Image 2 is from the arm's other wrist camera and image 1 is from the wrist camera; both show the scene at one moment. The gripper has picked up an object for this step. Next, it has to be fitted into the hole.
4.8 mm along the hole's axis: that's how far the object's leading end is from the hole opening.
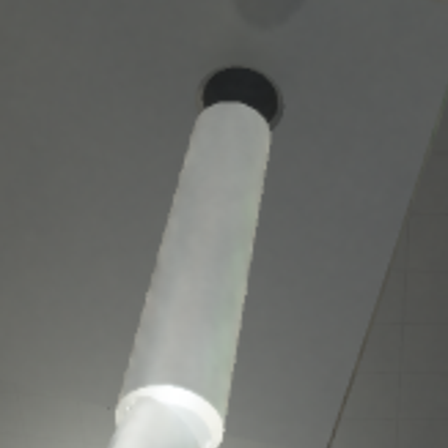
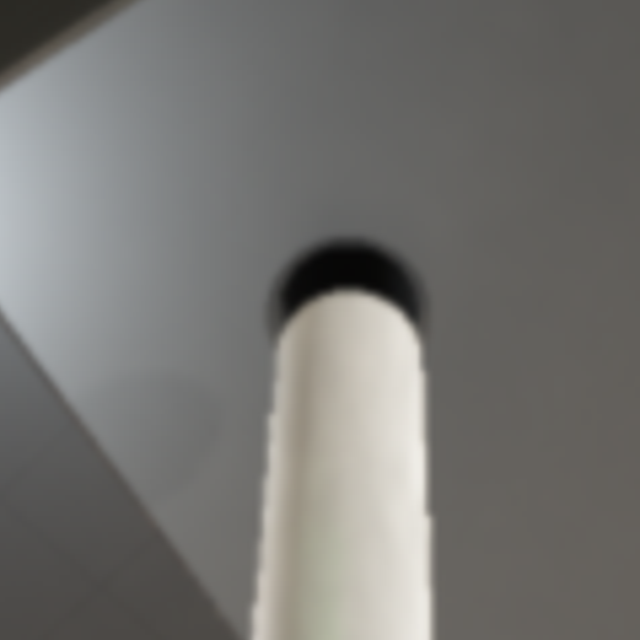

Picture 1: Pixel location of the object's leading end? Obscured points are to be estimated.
[233, 131]
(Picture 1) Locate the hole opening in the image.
[239, 103]
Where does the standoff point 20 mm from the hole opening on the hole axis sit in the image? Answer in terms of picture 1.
[209, 233]
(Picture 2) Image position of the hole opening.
[348, 316]
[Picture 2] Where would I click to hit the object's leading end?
[349, 355]
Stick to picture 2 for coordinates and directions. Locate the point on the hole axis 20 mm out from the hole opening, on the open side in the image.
[344, 505]
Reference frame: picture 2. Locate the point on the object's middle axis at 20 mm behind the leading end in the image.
[344, 558]
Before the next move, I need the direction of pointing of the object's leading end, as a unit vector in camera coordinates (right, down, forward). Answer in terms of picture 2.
[0.00, -0.60, 0.80]
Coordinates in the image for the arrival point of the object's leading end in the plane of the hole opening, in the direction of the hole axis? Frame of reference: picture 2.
[349, 315]
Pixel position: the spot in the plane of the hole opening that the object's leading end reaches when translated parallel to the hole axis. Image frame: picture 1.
[239, 104]
